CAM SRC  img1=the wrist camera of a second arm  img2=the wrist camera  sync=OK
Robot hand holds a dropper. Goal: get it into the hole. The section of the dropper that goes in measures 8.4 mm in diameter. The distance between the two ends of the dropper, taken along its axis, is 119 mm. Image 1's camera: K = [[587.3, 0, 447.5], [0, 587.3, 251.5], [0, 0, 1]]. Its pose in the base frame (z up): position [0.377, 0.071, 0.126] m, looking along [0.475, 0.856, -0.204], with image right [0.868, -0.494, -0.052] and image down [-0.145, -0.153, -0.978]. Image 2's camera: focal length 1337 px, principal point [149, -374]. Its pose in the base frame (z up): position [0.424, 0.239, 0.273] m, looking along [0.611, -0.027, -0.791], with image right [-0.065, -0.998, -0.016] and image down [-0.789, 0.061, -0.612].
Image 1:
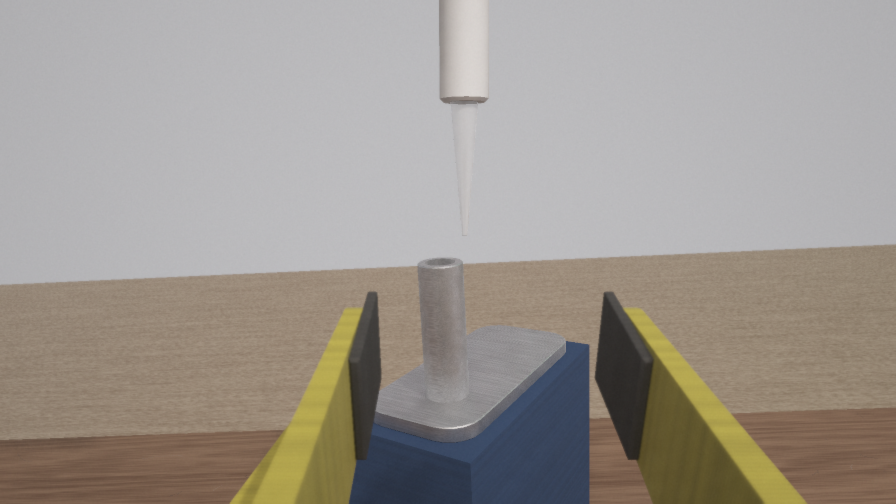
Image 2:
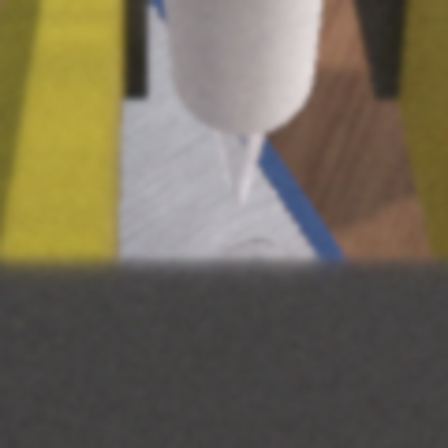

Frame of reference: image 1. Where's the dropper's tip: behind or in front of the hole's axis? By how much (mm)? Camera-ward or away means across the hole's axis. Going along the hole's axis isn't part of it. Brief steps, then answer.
Bottom at [464, 235], hole at [440, 262]
Gap along the axis ≈ 6.8 mm
Pushed straight in, it lands at [465, 256]
Its miss has a component of 4.6 px away from the viewer
Scale that way ≈ 0.69 px/mm
Offset = 4.6 / 0.69 = 6.7 mm
Final answer: 6.7 mm behind
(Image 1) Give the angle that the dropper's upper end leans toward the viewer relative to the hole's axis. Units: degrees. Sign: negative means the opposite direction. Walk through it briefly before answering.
If it were straight, the dropper would be seen about 80° from end-on
It's seen about 83° from end-on
Its upper end leans 83 - 80 = 3° away from the viewer, so its bottom points toward the viewer
Final answer: -3
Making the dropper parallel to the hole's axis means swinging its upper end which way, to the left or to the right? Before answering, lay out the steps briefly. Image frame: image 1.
Bottom at [464, 235]
50 mm back along its center line: [464, 70]
If it were straight, that would be at [456, 69]
The difference has a component of 7.4 px to the right
At about 3.34 px/mm, that's 7.4 / 3.34 = 2.2 mm
Its upper end leans asin(2.2 / 50) = 3° that way, so its bottom points to the left
Final answer: Left
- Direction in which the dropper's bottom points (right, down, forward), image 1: [0.01, 0.99, 0.15]
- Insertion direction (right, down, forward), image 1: [0.05, 0.98, 0.20]
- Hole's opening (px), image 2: [259, 297]
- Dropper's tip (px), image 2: [238, 199]
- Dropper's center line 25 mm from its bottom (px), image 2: [240, 124]
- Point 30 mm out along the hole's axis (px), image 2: [272, 238]
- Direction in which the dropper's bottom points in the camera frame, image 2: [0.04, 0.66, 0.75]
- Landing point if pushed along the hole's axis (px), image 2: [236, 213]
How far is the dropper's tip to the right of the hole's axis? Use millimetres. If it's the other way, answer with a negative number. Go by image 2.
-2.5
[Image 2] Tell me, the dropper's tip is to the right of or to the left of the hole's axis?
Left
